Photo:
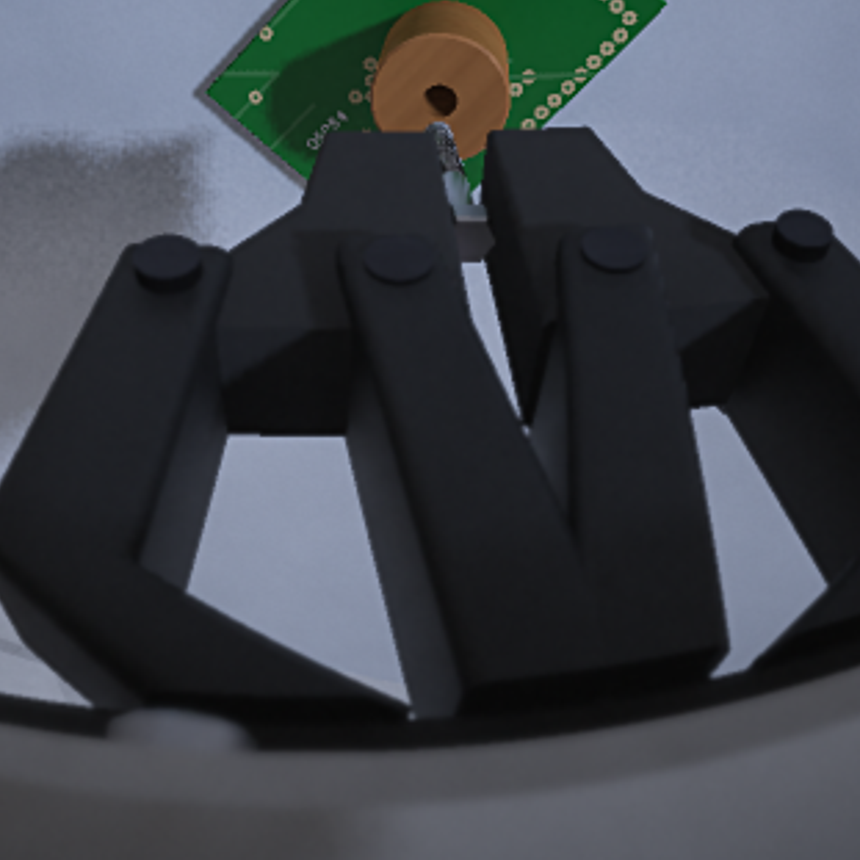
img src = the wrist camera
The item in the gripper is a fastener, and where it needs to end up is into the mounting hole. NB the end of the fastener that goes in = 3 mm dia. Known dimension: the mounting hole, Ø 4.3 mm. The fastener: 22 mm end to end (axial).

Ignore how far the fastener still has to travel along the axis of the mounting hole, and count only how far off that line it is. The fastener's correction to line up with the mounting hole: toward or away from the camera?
Away

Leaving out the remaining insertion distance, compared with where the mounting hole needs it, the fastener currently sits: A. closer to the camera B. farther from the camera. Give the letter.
A

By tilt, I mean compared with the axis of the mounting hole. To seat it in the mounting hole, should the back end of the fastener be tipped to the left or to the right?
left

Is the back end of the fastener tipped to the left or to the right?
right
